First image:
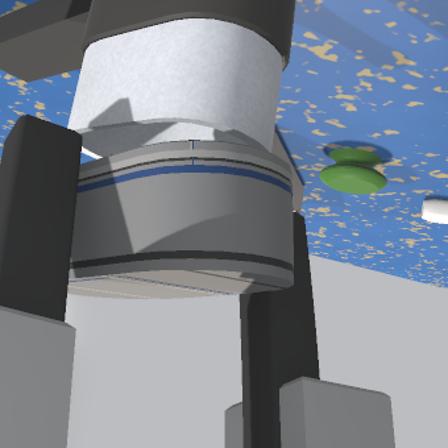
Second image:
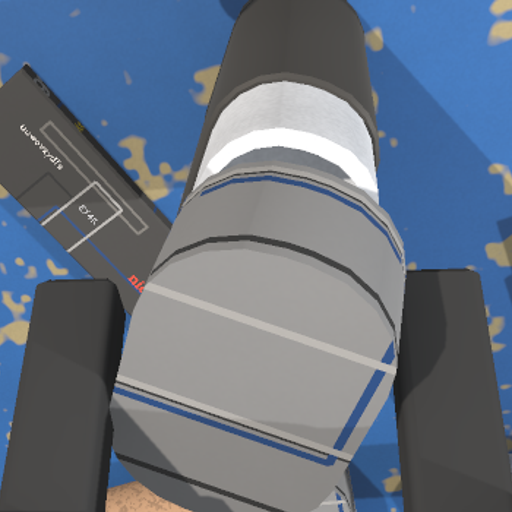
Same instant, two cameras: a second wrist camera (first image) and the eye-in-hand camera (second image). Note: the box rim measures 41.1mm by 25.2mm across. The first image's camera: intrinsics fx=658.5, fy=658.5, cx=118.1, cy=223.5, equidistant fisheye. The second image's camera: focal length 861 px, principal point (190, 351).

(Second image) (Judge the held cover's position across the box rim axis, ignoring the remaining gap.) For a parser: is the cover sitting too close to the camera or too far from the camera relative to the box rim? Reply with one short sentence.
It is too far from the camera.

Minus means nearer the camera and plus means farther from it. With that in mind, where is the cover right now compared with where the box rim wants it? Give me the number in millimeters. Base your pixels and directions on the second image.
+3 mm

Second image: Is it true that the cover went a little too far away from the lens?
Yes

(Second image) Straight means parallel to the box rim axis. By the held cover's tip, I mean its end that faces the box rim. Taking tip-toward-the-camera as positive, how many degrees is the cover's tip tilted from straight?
6.4 degrees

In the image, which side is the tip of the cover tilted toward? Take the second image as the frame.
Right

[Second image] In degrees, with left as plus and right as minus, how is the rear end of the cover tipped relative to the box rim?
+6.7°

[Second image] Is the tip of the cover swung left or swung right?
It's swung right.

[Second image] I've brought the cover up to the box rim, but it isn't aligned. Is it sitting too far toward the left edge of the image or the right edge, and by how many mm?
The right edge, 1 mm

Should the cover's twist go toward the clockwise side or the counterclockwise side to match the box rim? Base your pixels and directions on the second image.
clockwise

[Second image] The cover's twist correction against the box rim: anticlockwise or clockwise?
The twist correction is clockwise.

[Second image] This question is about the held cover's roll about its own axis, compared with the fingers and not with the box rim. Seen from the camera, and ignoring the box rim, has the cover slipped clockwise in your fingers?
Yes

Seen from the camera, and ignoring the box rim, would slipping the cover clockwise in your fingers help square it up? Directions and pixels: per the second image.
No

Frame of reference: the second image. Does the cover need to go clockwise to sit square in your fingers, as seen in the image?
No
